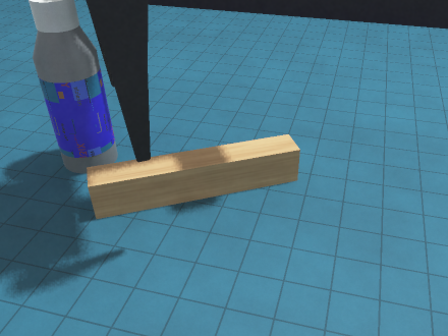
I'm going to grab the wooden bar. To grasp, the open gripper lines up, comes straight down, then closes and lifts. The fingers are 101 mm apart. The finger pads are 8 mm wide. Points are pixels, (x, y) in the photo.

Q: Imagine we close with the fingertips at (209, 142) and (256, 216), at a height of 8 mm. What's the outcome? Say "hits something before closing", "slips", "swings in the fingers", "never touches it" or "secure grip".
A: secure grip
